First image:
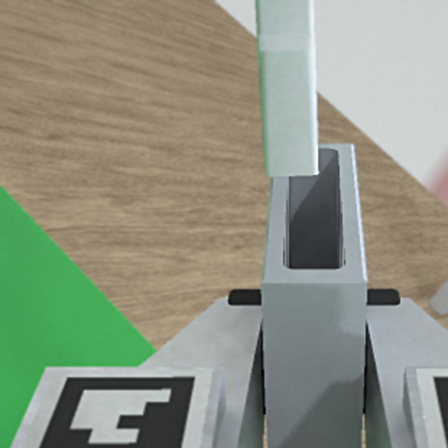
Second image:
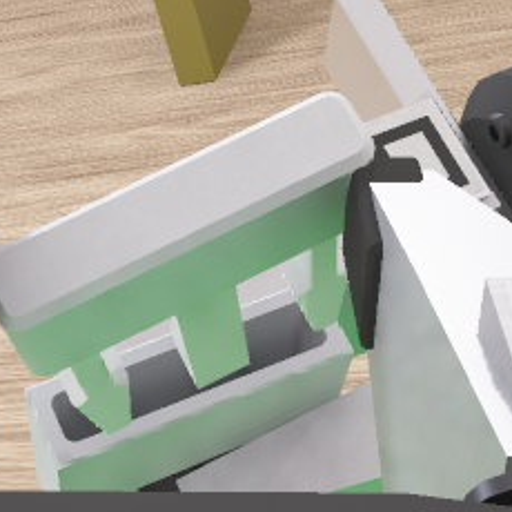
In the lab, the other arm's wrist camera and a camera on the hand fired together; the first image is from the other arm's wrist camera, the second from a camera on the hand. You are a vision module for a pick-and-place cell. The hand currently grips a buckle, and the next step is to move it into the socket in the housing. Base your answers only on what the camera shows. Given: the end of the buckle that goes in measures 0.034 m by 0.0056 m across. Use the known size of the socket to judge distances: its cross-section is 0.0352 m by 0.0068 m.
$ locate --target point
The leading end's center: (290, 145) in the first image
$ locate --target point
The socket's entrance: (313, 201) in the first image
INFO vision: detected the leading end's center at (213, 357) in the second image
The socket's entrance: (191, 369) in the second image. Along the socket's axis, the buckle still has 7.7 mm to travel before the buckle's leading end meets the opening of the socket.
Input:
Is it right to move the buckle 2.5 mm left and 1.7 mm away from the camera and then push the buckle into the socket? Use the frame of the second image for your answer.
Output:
No. Swing the buckle's tail end 7° right and 6° away from the camera, pivoting on its leading end. Then make that move, and push it straight in.
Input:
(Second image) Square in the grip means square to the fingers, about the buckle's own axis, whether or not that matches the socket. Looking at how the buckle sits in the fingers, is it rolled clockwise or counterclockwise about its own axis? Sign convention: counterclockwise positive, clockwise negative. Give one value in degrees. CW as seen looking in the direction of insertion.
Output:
+26
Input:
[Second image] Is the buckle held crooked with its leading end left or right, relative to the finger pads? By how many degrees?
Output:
right, 6°
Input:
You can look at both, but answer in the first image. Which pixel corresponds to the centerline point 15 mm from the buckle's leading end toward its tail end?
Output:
(284, 10)
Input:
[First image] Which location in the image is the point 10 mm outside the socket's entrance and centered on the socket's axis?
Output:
(313, 122)
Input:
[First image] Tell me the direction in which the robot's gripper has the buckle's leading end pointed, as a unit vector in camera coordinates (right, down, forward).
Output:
[0.03, 0.91, 0.40]
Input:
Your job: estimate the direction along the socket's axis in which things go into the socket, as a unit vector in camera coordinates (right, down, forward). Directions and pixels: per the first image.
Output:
[0.00, 0.84, 0.55]
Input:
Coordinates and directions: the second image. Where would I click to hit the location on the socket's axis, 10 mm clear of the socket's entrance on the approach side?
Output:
(194, 334)
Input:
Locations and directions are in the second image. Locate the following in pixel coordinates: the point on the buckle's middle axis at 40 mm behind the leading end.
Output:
(178, 216)
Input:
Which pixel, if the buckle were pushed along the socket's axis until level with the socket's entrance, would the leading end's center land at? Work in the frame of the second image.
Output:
(210, 384)
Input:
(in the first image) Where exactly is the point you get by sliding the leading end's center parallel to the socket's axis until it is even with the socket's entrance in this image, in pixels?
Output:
(291, 205)
